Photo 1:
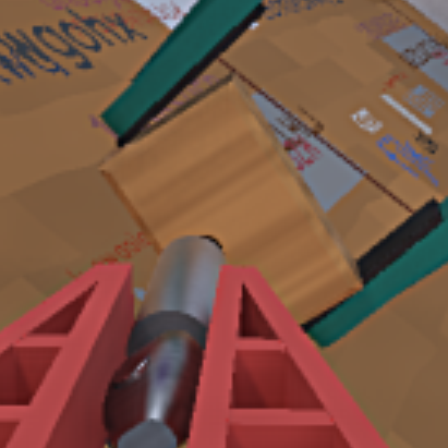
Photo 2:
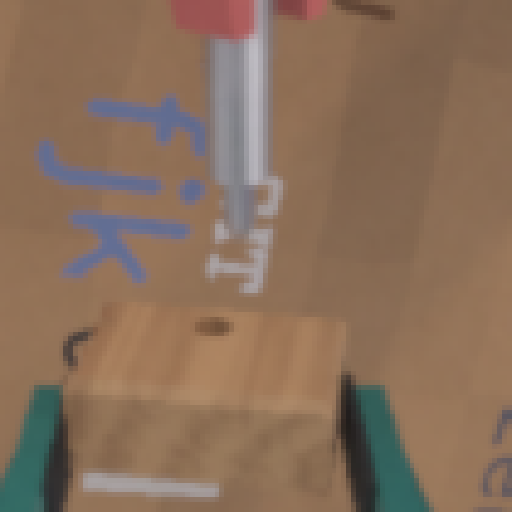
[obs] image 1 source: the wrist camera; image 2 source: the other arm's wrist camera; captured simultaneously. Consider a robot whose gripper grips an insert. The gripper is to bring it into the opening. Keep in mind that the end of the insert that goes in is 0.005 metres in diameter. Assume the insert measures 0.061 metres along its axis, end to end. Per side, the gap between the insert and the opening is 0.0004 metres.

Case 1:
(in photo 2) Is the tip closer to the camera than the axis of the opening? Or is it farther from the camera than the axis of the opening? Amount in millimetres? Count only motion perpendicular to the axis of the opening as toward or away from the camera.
Closer, 3.9 mm
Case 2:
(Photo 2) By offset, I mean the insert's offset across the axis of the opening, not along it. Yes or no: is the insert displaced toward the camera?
Yes
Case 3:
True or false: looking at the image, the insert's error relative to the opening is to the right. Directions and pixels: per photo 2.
True
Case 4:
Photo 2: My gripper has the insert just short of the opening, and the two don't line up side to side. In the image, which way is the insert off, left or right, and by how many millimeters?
Right, 3.9 mm
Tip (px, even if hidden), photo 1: (197, 249)
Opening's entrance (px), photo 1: (205, 253)
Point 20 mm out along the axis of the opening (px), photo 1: (195, 293)
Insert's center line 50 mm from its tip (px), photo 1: (160, 394)
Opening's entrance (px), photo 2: (213, 327)
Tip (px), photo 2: (239, 237)
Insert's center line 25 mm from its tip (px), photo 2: (238, 67)
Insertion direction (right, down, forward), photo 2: [0.02, 0.83, 0.56]
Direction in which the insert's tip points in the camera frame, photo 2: [0.02, 0.83, 0.56]
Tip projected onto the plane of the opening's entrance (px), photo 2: (239, 340)
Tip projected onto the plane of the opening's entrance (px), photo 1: (205, 218)
